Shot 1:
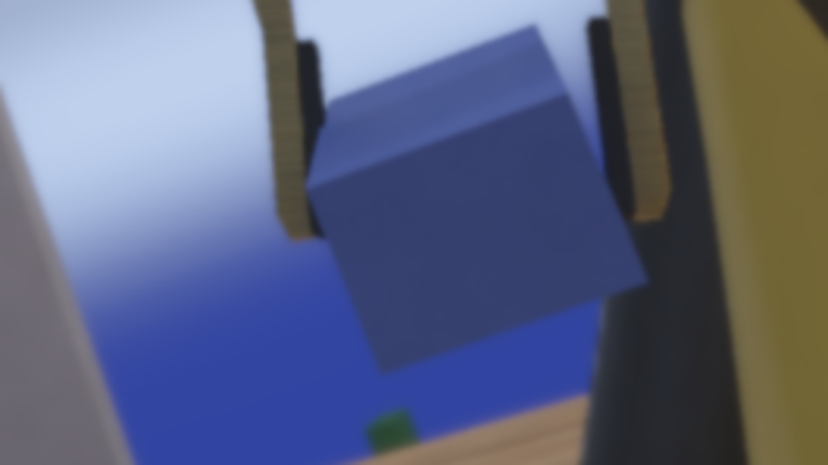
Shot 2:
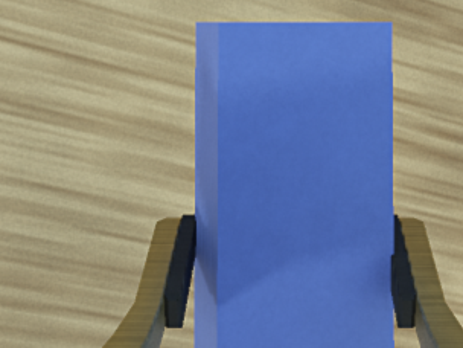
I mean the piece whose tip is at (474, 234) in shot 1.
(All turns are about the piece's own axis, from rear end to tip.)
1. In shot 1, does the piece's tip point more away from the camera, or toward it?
toward
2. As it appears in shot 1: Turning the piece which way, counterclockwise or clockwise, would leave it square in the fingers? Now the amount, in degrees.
clockwise, 16°
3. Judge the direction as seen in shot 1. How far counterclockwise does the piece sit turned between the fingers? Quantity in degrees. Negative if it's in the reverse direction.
16
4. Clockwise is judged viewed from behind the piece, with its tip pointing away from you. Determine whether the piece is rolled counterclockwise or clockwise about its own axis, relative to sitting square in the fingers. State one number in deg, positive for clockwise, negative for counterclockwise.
16
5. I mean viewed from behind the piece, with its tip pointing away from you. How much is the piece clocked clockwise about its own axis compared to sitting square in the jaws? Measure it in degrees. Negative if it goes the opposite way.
16
